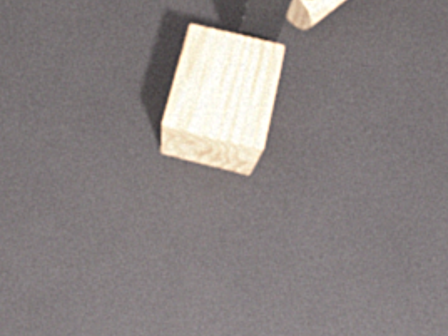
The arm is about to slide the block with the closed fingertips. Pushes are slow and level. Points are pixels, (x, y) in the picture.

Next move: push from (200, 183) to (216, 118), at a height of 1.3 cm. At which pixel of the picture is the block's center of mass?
(220, 101)

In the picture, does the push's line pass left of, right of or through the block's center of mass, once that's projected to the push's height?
Through it

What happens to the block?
It slides along with almost no turn.
